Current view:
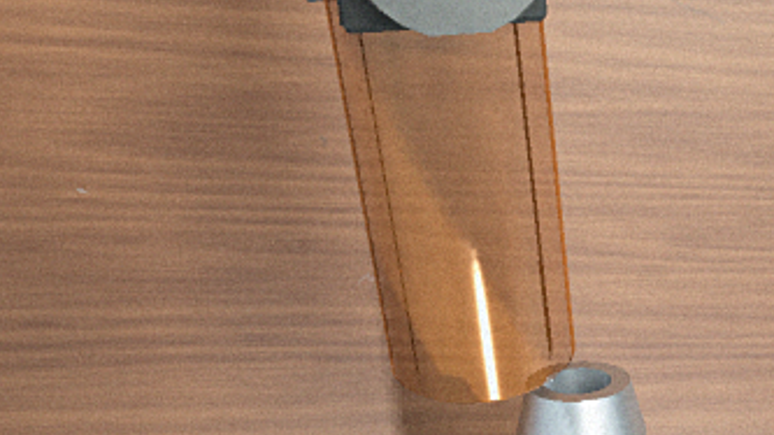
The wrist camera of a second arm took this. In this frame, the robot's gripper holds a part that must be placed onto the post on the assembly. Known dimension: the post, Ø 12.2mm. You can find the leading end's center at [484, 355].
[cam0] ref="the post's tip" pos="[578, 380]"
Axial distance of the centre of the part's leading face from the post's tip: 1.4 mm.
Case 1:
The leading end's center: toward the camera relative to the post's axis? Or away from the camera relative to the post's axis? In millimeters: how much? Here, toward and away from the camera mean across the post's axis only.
away, 4 mm
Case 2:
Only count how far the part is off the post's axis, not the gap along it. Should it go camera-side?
Yes.
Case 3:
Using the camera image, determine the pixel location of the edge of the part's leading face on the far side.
[483, 313]
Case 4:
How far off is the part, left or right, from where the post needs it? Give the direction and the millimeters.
8 mm left
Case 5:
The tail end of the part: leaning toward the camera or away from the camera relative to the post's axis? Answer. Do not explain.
toward
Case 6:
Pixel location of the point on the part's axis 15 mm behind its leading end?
[463, 208]
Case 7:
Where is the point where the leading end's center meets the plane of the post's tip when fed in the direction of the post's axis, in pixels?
[485, 369]
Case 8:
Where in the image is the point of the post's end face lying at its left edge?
[525, 384]
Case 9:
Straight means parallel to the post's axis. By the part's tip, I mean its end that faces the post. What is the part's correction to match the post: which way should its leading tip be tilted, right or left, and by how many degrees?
Left, 2 degrees
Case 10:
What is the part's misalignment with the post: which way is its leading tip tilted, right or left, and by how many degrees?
Right, 2 degrees
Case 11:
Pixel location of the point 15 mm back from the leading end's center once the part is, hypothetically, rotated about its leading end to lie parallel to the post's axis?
[471, 199]
